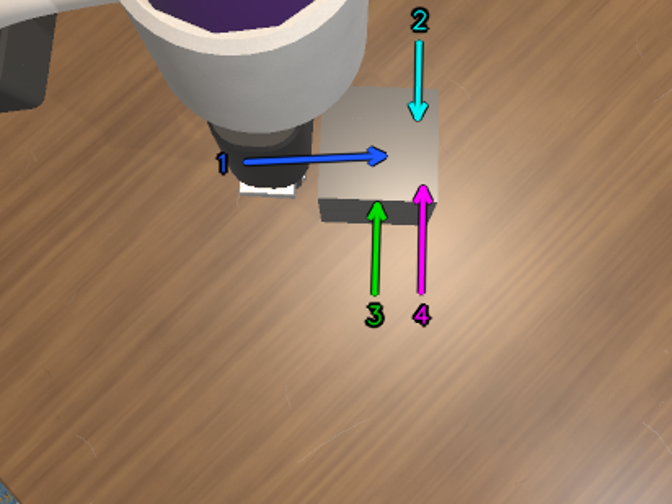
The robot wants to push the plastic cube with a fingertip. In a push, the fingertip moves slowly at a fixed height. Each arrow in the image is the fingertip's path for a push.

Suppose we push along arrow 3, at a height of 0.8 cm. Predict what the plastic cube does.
It slides along with almost no turn.
